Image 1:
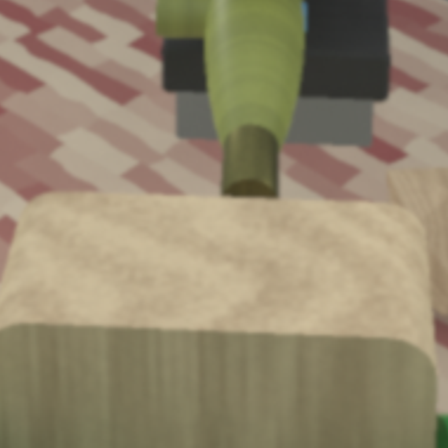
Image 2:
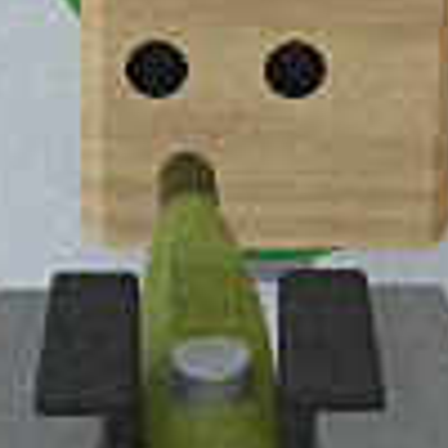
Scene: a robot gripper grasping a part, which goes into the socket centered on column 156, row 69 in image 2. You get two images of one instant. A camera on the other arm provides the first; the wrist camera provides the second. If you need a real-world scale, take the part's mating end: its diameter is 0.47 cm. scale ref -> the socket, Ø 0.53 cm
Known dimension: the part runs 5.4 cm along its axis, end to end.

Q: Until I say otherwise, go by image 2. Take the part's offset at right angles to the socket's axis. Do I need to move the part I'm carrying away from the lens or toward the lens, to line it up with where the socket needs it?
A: I need to move it toward the lens.
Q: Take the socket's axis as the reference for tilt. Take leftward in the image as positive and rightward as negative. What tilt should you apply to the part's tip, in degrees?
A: -2.6°
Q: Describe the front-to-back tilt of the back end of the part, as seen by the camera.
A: Leaning toward the camera
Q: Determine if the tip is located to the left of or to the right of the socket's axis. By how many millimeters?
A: 3 mm right
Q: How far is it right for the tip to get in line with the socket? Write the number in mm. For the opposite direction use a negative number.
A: -3
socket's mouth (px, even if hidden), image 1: (172, 256)
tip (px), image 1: (249, 203)
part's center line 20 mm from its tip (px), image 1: (253, 78)
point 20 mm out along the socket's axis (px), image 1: (192, 106)
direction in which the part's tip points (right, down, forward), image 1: [-0.06, 0.31, -0.95]
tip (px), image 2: (186, 178)
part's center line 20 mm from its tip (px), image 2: (197, 293)
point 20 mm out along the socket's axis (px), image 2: (151, 171)
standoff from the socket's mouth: 10 mm
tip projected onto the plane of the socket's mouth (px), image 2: (187, 124)
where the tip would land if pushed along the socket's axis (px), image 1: (243, 289)
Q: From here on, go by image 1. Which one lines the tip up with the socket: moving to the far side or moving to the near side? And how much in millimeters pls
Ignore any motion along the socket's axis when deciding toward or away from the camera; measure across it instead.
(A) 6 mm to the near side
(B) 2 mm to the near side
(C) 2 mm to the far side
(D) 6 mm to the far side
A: B
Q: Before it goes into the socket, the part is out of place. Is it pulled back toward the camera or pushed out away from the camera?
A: Pushed out
